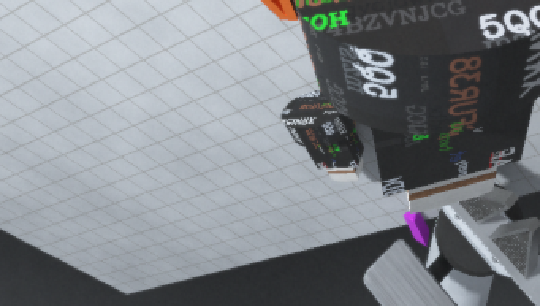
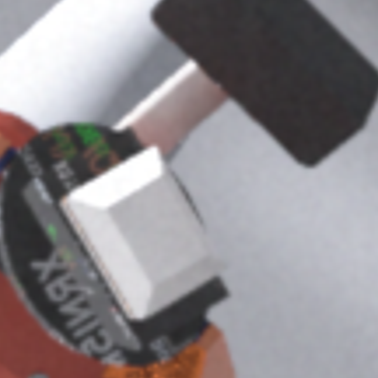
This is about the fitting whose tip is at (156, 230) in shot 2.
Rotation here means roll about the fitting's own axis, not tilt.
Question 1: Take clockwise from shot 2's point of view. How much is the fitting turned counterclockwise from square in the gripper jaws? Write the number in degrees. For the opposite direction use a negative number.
-18
